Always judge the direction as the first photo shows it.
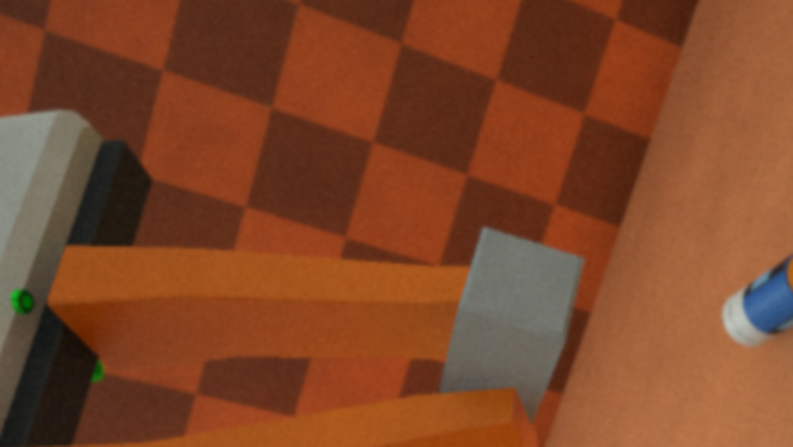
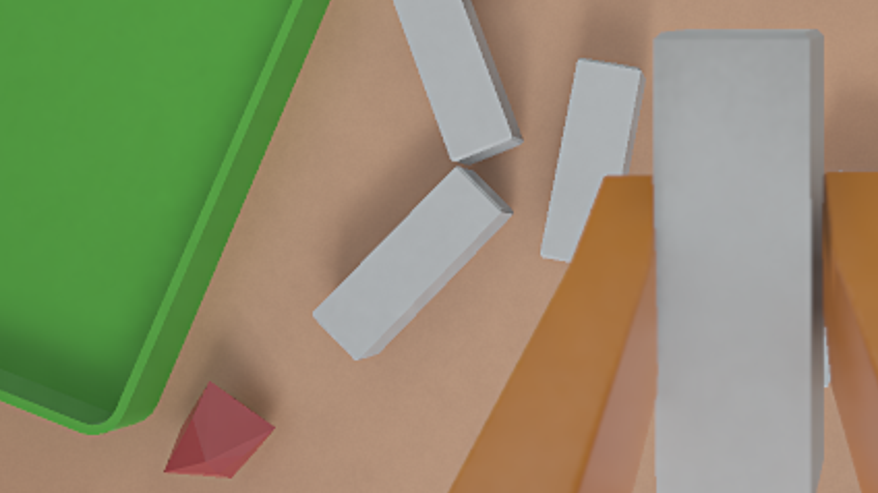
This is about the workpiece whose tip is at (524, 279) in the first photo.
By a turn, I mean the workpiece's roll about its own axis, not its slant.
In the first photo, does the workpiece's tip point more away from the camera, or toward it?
Toward
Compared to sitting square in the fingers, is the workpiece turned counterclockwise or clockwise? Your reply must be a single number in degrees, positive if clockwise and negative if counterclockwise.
9
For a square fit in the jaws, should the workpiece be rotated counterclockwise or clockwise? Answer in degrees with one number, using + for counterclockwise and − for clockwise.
9
